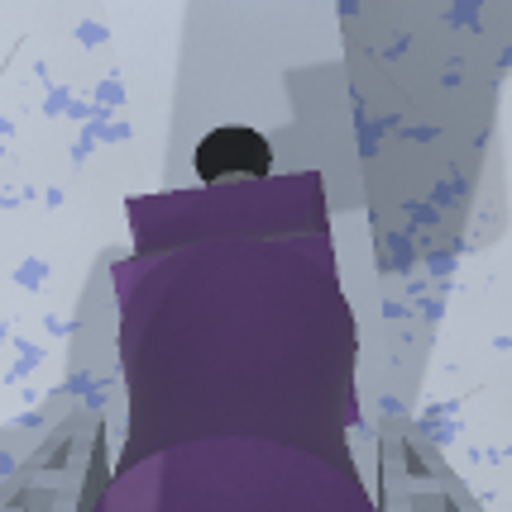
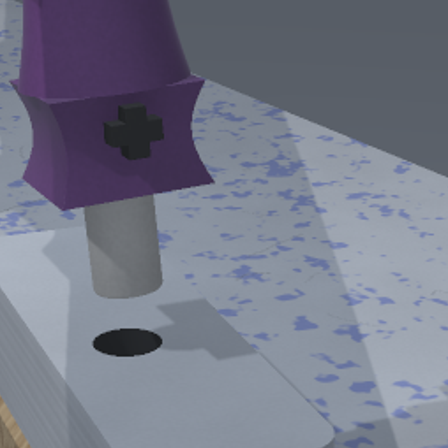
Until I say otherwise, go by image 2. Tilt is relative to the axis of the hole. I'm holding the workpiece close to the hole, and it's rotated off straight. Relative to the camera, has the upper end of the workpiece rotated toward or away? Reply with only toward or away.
away
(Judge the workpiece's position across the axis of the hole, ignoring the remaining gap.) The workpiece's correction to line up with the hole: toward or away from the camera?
Away
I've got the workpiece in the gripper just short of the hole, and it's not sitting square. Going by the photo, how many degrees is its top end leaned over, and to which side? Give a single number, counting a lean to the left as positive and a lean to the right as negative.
4.9°
